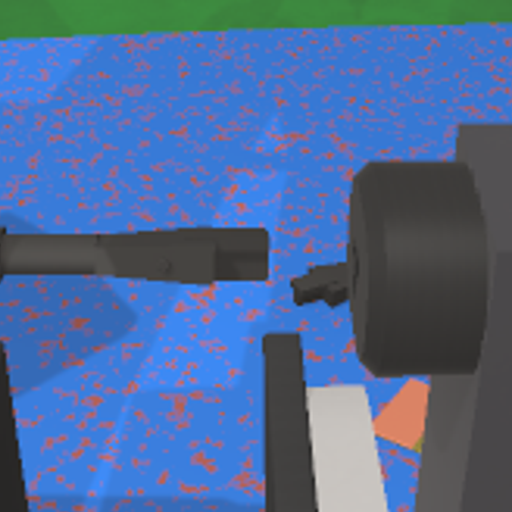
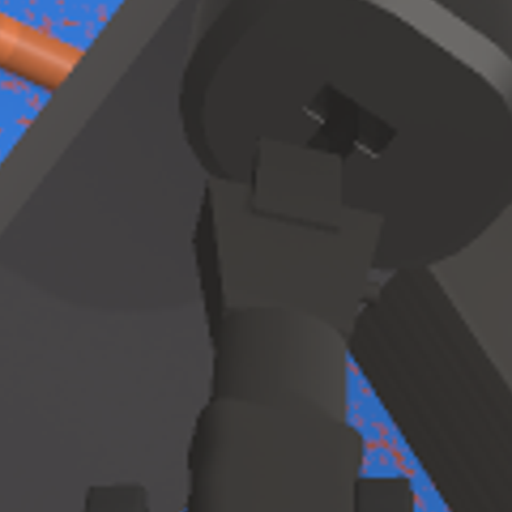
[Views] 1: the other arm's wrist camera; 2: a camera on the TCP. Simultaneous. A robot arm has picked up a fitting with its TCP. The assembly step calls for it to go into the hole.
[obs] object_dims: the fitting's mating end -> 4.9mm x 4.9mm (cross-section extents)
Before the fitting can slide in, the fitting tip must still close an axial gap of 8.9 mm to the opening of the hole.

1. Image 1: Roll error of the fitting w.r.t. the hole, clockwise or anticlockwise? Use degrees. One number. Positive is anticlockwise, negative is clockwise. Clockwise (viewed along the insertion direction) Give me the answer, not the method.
22.4
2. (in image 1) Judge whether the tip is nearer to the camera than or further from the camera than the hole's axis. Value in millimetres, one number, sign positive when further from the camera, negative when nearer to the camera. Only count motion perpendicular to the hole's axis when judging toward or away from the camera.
2.5
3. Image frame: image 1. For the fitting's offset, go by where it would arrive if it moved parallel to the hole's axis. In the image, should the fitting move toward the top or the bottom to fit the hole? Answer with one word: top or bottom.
bottom
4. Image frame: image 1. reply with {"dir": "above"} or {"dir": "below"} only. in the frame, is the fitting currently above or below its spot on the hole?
{"dir": "above"}
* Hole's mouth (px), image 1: (355, 272)
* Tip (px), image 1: (268, 255)
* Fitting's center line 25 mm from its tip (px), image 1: (30, 254)
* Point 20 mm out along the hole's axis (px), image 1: (161, 273)
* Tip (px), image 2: (290, 180)
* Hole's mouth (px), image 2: (335, 139)
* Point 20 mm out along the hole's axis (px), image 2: (325, 306)
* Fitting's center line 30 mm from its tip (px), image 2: (275, 477)
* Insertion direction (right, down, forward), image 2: [-0.01, -0.54, 0.84]
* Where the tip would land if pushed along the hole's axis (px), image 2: (297, 112)
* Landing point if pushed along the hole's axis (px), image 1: (352, 255)
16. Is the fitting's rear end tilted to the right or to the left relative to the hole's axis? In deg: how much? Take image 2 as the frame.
Right, 1.2 degrees
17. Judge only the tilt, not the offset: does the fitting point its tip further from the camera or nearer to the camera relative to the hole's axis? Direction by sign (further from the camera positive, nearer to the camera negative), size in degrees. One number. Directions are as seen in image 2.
0.5
